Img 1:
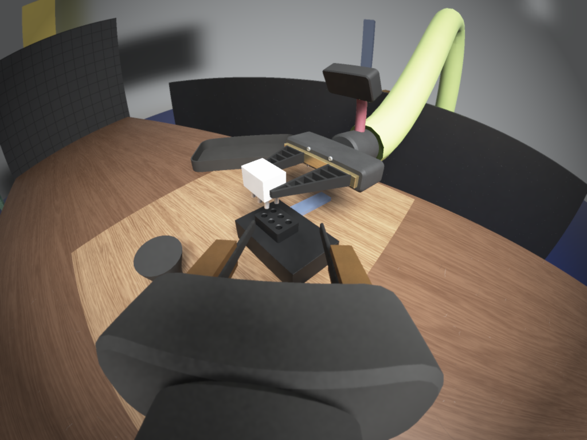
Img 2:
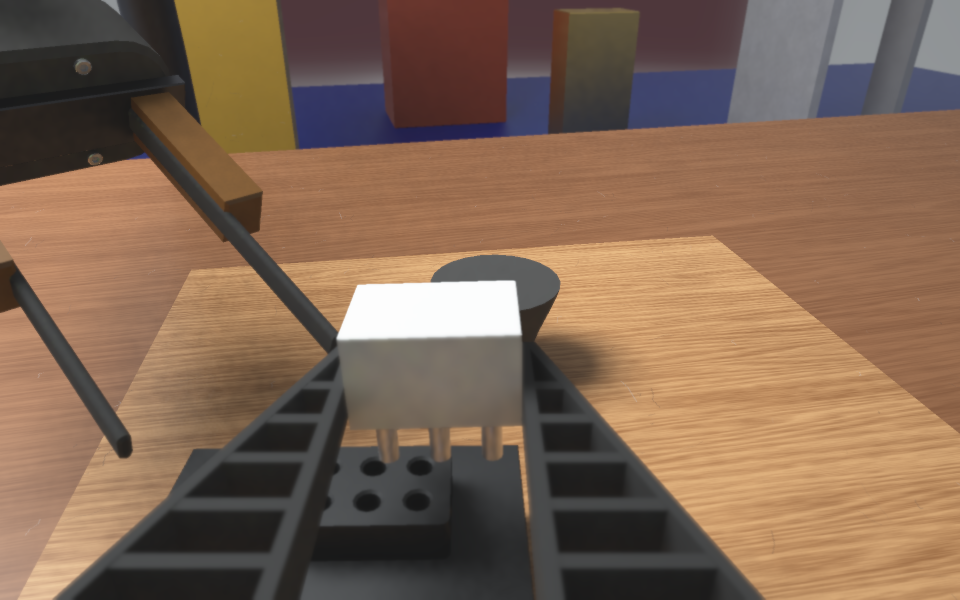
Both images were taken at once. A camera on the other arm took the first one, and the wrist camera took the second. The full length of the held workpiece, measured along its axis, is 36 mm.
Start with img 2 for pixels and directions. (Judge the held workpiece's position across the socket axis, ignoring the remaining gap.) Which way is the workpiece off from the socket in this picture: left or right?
right

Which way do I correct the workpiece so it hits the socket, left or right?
left

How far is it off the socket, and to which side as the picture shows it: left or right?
17.9 mm to the right

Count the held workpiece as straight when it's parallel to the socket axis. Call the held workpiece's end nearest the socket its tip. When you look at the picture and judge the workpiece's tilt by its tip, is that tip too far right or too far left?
The tip is too far right.

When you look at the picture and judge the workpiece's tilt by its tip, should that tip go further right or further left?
The tip should go further left.
